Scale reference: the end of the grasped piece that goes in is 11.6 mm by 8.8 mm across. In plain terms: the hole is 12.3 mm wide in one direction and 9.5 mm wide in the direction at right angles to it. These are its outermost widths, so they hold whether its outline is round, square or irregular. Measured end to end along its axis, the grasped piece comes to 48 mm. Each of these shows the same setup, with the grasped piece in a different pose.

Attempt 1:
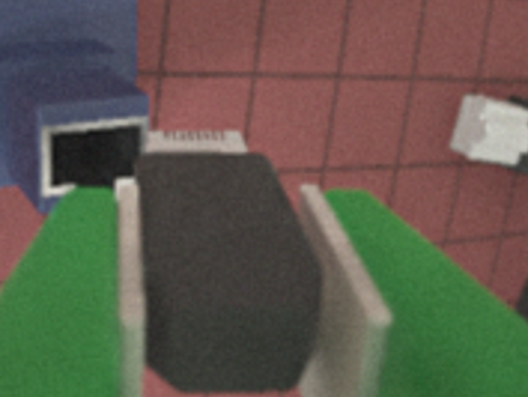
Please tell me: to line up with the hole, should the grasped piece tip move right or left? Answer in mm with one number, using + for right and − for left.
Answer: -12
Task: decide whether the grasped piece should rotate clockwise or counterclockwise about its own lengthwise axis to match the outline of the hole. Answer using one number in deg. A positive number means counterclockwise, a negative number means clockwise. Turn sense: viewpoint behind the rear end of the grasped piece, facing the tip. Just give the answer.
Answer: 0
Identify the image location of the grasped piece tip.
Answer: x=192, y=155
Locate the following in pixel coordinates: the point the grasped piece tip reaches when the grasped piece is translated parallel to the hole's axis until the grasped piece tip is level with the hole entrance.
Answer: x=180, y=146
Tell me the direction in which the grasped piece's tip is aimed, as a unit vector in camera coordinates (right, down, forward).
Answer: [0.01, -0.31, 0.95]

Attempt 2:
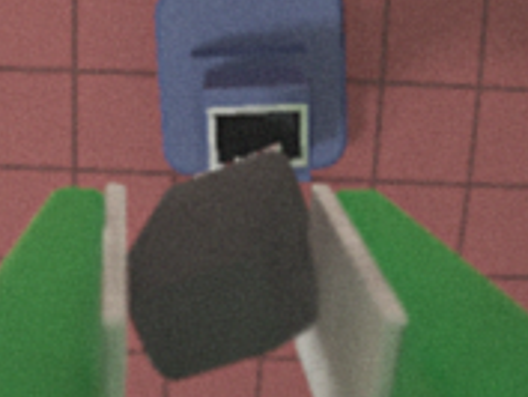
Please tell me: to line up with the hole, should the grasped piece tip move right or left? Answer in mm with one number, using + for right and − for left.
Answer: 2
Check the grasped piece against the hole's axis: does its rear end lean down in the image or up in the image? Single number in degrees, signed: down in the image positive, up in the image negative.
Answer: -4
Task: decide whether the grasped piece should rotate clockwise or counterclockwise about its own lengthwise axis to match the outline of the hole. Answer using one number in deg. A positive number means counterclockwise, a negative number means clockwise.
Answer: -19
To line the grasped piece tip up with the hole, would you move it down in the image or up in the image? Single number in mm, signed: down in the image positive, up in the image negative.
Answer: -3
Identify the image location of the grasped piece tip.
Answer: x=245, y=183
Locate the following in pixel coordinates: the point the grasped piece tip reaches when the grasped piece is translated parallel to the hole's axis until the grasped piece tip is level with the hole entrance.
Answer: x=241, y=157
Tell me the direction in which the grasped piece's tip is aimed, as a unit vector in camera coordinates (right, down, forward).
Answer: [0.20, -0.18, 0.96]

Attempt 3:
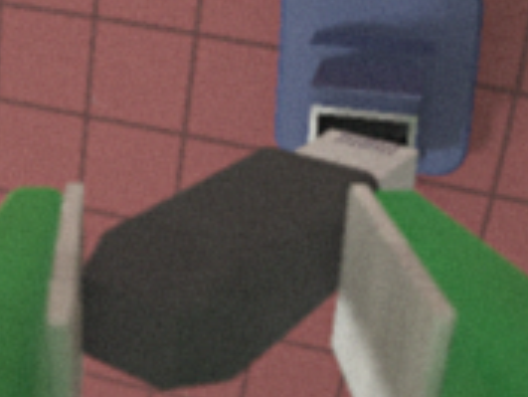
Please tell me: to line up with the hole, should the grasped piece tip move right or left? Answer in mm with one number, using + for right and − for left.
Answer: -2
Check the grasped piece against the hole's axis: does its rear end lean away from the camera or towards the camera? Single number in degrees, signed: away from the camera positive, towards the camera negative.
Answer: 3
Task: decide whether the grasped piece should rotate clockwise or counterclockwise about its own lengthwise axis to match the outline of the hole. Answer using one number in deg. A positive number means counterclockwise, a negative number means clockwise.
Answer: 0
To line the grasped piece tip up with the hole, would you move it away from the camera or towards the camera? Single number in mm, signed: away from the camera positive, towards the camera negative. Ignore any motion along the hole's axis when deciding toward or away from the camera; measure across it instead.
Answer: 0
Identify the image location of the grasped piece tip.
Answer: x=372, y=164
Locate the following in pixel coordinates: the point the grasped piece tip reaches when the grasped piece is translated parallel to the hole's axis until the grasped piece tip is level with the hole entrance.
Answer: x=375, y=144
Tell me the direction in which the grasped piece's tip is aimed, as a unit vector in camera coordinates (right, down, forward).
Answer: [0.64, -0.27, 0.72]

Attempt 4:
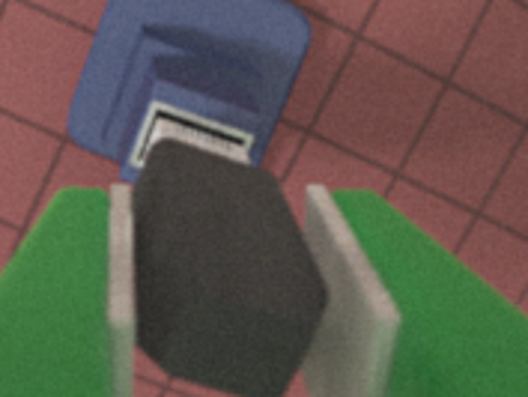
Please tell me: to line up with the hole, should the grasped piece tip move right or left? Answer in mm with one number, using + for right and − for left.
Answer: 0
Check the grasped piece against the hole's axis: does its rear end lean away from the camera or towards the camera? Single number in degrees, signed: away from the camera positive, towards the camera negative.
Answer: 0
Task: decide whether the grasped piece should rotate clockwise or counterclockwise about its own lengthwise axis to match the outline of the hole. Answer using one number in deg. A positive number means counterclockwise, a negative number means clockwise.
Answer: 0
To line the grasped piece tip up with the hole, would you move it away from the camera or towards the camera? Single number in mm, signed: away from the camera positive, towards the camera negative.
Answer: 0
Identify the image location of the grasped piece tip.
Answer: x=191, y=155
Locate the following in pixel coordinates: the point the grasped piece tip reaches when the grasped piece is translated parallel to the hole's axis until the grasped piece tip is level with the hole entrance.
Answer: x=190, y=151
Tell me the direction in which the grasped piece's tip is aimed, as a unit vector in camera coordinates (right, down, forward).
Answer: [0.01, -0.31, 0.95]

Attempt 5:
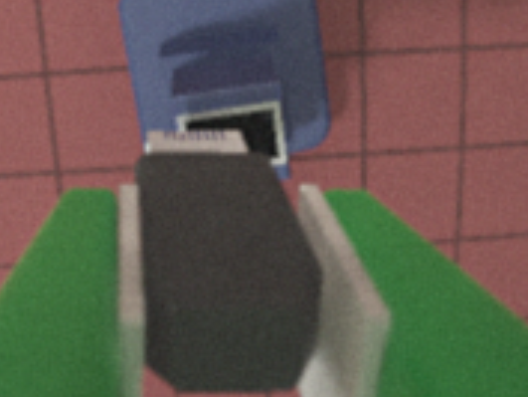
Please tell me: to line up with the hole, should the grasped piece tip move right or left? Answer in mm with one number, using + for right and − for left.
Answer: 5
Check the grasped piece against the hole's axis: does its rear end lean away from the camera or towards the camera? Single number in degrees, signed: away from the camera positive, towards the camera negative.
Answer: -1
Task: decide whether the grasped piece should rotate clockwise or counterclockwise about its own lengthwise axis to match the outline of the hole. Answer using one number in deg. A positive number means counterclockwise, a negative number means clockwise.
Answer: 11
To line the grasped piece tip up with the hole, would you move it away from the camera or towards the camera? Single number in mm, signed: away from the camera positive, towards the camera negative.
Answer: 1
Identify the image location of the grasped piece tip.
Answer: x=192, y=155
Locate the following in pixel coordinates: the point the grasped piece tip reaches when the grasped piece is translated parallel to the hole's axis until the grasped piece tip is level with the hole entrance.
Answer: x=192, y=133
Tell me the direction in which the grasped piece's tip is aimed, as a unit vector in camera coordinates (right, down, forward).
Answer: [0.01, -0.31, 0.95]

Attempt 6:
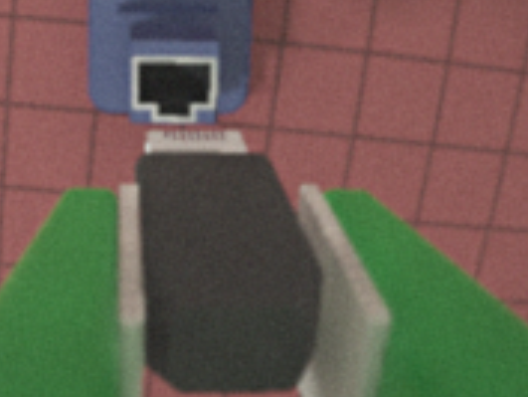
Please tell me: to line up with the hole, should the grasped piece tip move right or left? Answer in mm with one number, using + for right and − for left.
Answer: 0
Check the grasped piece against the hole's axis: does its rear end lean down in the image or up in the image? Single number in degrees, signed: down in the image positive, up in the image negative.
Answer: 0
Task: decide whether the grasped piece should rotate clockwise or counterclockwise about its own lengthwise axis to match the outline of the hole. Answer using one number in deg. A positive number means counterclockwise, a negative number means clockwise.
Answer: 0
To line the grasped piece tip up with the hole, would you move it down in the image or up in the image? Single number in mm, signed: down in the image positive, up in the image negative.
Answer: 0
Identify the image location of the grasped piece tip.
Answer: x=192, y=155
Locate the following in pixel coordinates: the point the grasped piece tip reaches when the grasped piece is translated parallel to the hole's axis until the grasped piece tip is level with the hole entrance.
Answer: x=174, y=83
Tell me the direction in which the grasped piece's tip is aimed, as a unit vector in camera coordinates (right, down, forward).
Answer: [0.01, -0.31, 0.95]

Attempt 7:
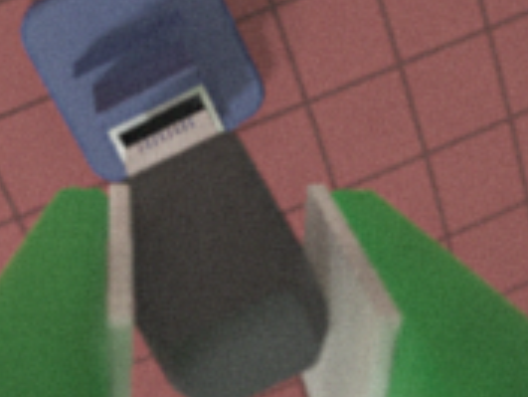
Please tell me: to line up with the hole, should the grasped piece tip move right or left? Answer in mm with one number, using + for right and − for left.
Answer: 0
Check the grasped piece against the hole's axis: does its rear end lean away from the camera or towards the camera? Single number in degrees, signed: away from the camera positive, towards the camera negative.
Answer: 0
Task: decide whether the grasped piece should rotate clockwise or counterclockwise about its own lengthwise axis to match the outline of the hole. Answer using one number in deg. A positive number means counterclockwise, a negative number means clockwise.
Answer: 0
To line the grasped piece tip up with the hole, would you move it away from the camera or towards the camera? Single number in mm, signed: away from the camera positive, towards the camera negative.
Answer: 0
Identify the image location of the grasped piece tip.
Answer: x=175, y=151
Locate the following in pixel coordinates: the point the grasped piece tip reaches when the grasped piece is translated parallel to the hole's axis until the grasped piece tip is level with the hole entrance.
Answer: x=169, y=134
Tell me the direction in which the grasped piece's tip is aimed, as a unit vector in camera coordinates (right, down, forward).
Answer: [-0.05, -0.32, 0.95]

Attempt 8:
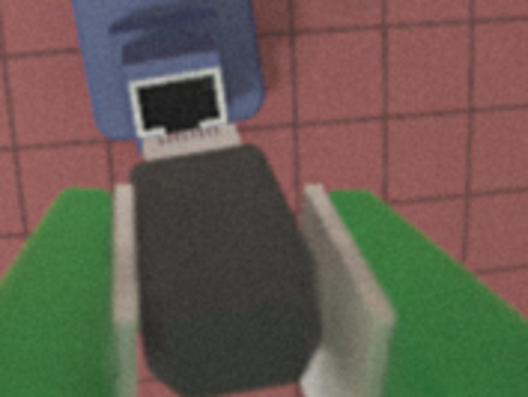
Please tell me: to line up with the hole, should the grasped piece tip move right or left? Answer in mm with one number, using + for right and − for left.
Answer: 0
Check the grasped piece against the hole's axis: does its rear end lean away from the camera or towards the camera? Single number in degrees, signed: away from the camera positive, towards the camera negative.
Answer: 0
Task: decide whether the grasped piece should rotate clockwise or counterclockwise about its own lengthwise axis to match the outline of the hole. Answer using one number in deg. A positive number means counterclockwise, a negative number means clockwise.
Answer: 0
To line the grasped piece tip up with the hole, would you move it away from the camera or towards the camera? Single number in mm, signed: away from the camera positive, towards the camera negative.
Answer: 0
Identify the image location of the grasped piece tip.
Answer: x=191, y=155
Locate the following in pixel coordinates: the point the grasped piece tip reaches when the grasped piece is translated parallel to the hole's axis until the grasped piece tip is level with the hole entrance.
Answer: x=179, y=103
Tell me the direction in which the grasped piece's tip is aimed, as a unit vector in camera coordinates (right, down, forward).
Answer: [0.01, -0.31, 0.95]
